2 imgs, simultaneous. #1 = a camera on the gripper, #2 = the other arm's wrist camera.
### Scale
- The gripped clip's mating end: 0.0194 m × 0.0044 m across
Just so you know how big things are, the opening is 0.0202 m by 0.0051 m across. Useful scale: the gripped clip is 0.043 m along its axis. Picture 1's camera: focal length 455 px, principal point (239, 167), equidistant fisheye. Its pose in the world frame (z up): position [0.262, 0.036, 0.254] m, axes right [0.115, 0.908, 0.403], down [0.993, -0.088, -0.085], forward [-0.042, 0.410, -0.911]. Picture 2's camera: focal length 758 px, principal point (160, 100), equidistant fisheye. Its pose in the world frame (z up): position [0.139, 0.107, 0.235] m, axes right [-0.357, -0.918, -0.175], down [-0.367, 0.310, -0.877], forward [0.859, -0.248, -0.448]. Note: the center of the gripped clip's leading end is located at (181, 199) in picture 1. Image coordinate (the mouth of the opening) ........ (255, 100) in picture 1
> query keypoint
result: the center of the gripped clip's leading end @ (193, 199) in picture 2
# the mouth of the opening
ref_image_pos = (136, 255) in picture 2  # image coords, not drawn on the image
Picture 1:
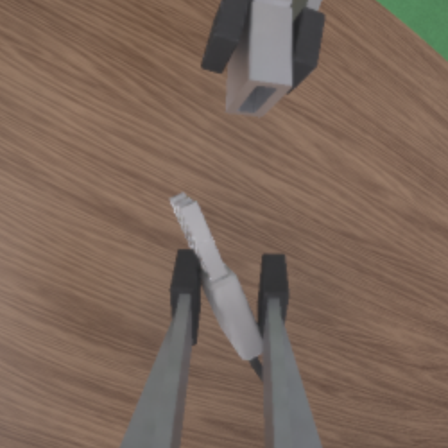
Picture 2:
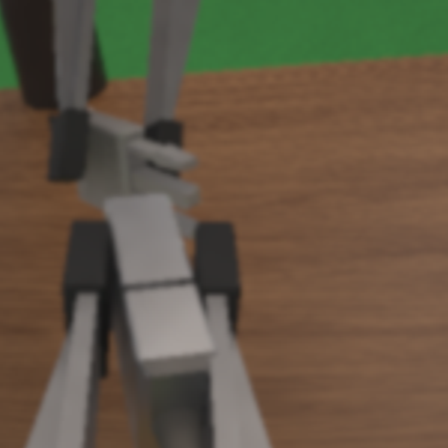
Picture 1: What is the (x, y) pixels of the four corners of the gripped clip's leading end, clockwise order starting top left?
(168, 198), (183, 192), (197, 201), (179, 209)
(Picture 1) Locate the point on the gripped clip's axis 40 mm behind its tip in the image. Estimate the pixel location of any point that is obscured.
(239, 330)
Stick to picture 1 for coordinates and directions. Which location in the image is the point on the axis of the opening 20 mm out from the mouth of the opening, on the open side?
(252, 179)
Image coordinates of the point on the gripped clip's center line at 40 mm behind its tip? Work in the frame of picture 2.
(89, 157)
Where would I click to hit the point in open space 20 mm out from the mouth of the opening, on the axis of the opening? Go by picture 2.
(121, 187)
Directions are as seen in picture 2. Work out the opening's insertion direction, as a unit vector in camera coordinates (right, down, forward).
[0.17, 0.49, -0.86]
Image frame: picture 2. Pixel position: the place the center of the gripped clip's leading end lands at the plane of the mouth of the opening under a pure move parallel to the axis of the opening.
(222, 280)
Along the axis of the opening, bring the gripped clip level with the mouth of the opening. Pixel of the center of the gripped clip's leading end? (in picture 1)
(188, 103)
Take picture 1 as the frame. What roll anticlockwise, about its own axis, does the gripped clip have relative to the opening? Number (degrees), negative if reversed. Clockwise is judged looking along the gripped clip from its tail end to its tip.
-2
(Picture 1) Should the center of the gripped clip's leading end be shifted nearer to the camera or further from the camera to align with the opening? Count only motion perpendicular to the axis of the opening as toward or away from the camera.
nearer
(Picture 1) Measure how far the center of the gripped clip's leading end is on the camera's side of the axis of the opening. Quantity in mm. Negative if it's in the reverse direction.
-5
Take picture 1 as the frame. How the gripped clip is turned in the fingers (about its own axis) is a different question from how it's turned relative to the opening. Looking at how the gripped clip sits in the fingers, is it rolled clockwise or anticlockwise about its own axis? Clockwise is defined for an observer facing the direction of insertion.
clockwise
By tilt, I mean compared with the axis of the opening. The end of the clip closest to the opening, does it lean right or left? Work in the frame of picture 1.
It leans left.
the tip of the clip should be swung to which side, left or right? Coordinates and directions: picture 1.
right
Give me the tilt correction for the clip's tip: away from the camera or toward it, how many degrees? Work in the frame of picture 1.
Away from the camera, 21°
